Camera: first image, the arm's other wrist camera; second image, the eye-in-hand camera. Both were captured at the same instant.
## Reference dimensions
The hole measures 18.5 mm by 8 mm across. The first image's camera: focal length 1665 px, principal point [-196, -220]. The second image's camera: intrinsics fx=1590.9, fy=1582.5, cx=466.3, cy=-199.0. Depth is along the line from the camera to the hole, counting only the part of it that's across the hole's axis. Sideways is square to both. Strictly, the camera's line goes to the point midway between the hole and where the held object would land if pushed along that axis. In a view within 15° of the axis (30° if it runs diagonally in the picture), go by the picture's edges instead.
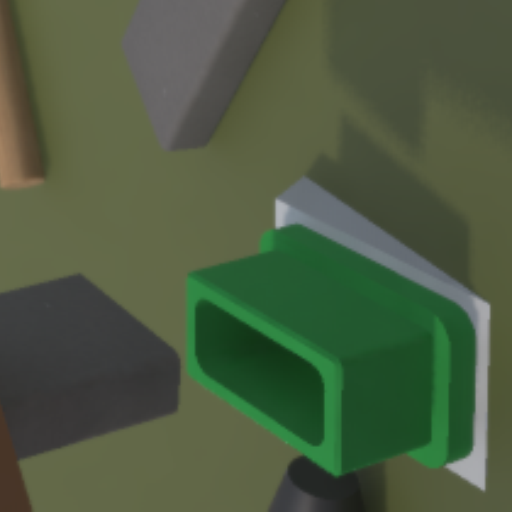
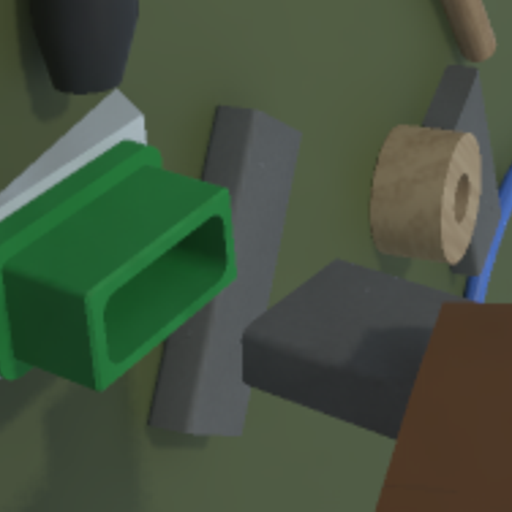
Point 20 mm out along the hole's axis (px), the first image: [82, 421]

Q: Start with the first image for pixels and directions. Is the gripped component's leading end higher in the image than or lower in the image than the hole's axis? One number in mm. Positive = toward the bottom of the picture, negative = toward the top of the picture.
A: -6
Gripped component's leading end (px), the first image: [124, 340]
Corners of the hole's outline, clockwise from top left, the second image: [101, 301], [222, 207], [228, 273], [110, 371]
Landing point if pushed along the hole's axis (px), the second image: [204, 288]

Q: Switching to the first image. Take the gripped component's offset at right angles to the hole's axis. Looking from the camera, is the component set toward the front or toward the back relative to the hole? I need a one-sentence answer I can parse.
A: It is set toward the back.

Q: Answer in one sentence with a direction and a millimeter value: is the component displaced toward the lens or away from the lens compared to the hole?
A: It is displaced 3 mm away from the lens.
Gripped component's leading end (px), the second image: [293, 319]

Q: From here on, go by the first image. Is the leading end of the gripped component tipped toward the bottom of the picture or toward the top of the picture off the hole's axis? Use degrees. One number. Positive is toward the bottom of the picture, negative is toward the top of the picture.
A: 0

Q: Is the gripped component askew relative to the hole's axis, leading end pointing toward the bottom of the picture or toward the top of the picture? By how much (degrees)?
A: 0°
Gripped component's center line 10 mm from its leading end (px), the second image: [376, 347]
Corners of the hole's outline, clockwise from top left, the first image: [195, 292], [325, 371], [324, 454], [195, 367]
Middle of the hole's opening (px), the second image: [168, 286]
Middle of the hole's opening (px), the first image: [256, 369]

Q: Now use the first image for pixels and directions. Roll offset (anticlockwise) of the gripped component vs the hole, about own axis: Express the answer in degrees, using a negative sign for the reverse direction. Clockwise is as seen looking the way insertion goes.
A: -5

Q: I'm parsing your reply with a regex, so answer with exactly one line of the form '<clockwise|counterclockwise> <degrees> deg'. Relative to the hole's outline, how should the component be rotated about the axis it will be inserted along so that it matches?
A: counterclockwise 5 deg
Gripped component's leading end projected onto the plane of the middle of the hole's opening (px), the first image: [221, 313]
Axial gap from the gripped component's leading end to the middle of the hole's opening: 12 mm
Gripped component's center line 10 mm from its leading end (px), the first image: [35, 365]
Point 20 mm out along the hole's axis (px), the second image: [331, 342]
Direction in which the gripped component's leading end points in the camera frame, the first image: [0.90, -0.09, 0.42]
